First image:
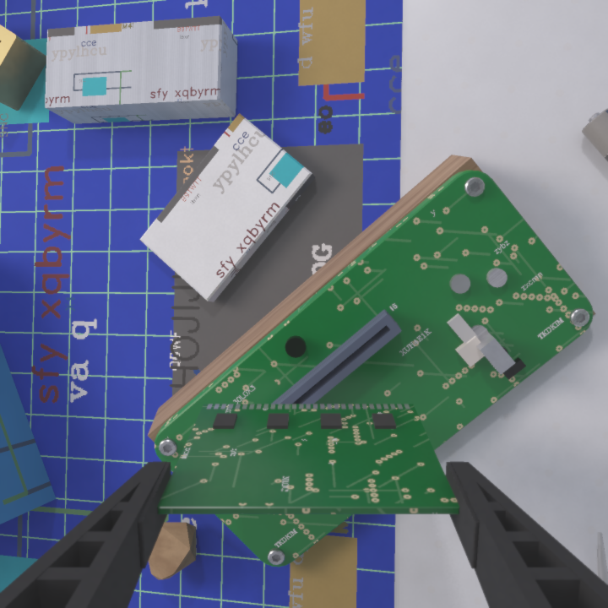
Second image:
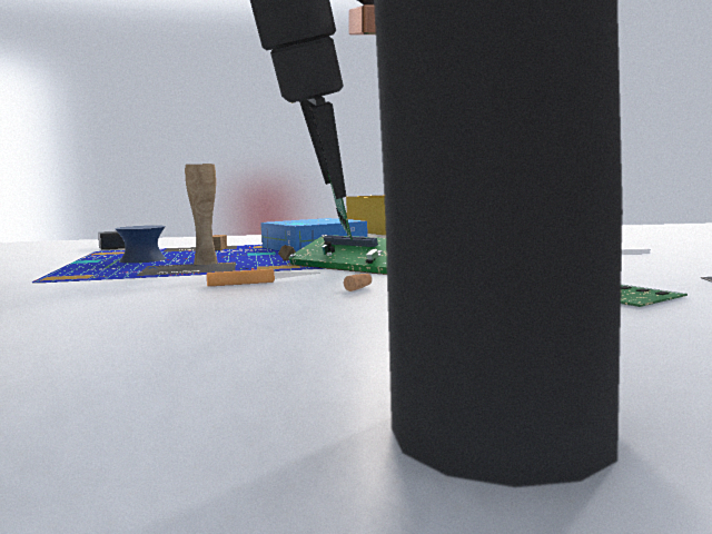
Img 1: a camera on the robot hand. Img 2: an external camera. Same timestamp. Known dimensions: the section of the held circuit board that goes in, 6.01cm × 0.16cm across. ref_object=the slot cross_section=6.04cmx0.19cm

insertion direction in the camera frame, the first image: [0.00, -0.21, 0.98]
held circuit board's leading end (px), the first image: (308, 406)
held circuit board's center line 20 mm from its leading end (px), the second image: (341, 212)
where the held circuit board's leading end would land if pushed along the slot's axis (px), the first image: (308, 397)
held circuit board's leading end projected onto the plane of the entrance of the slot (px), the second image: (347, 238)
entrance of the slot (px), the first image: (310, 392)
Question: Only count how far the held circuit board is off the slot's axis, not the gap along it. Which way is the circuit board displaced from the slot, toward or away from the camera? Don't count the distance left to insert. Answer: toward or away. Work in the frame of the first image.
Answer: away
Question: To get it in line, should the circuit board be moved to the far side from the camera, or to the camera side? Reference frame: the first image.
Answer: To the camera side, 1.5 mm.
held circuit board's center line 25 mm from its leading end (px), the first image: (308, 442)
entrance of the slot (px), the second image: (349, 237)
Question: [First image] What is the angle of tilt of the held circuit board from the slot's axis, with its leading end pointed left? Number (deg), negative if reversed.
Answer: 0
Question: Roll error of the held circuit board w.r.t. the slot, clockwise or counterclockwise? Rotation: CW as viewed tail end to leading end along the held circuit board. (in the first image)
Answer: clockwise
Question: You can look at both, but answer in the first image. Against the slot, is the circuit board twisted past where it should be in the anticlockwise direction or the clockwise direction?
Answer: clockwise
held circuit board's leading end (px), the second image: (346, 231)
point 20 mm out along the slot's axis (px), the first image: (310, 417)
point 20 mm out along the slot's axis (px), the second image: (344, 219)
